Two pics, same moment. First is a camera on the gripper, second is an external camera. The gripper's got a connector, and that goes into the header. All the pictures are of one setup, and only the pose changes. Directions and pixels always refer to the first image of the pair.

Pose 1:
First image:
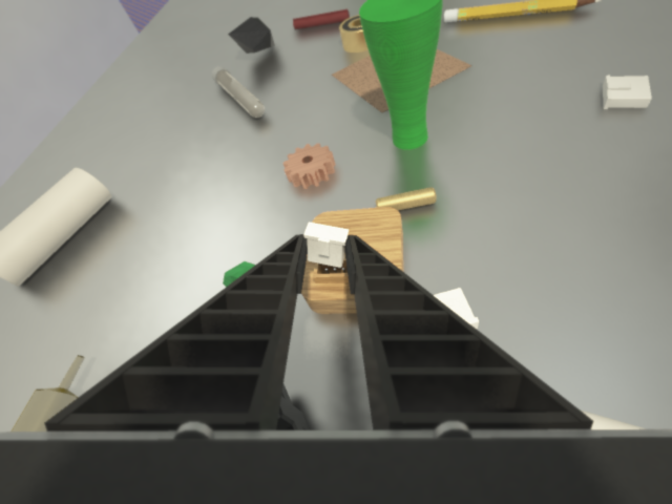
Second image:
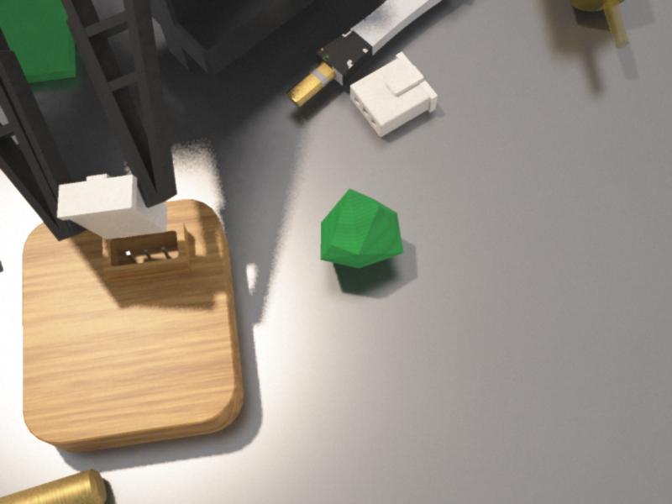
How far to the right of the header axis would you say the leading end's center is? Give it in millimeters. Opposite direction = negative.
-1.8
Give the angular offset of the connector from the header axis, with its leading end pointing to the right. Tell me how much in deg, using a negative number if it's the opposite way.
-14
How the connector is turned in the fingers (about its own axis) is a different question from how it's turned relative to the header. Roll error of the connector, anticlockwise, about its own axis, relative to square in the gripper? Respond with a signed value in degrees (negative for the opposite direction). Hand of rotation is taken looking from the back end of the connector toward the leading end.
-13

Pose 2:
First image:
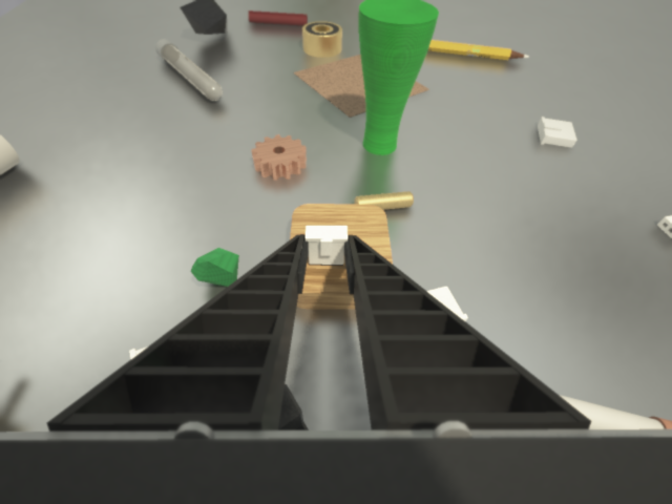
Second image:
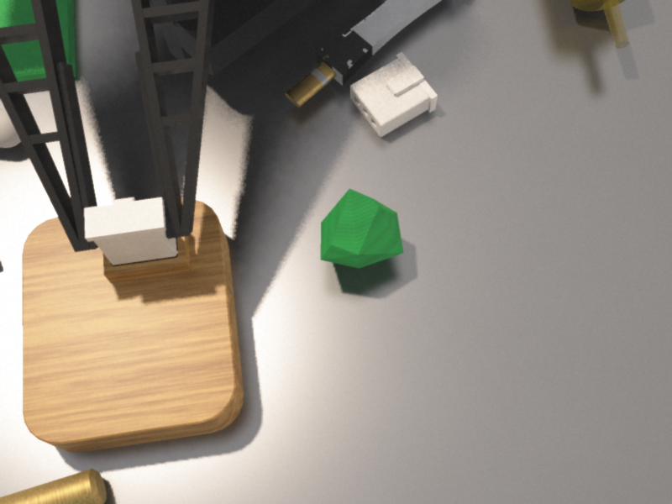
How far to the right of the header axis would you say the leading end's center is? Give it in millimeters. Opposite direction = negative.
0.0
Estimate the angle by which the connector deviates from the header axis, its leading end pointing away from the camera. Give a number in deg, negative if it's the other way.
0
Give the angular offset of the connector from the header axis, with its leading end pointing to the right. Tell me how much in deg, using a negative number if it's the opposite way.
0
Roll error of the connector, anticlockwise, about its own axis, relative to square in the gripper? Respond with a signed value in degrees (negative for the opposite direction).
0

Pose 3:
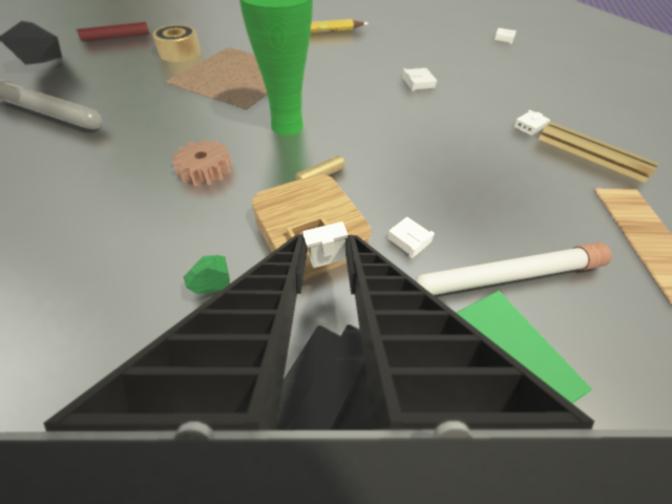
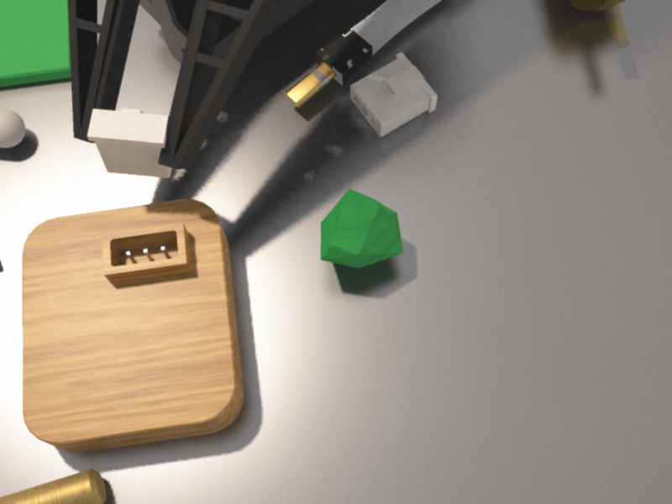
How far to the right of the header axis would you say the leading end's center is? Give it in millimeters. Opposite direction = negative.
8.6
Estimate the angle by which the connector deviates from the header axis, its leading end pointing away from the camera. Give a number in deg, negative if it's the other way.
2
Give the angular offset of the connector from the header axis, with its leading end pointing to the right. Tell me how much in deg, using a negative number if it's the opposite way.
4
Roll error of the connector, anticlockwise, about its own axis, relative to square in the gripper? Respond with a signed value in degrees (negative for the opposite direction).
15

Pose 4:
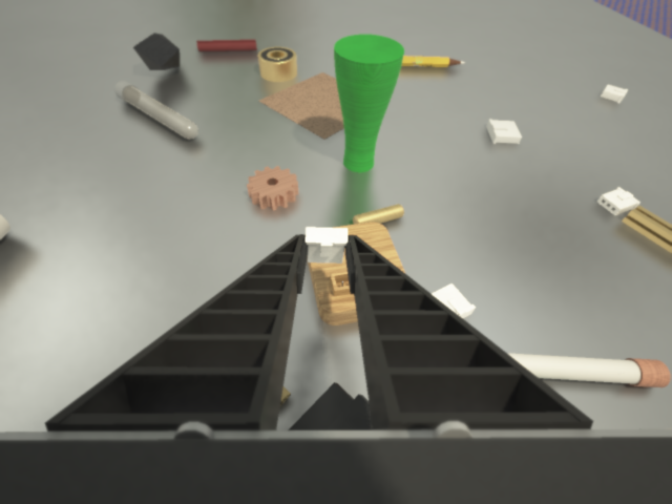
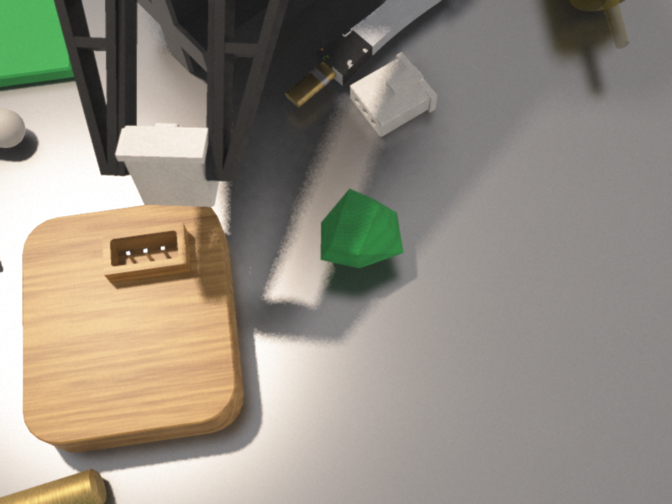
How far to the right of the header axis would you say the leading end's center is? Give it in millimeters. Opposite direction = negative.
-12.9
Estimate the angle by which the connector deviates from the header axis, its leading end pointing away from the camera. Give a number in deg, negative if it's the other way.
8
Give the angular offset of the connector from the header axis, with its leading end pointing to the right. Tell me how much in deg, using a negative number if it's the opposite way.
-2
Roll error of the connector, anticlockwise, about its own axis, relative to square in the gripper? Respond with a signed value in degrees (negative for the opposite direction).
0
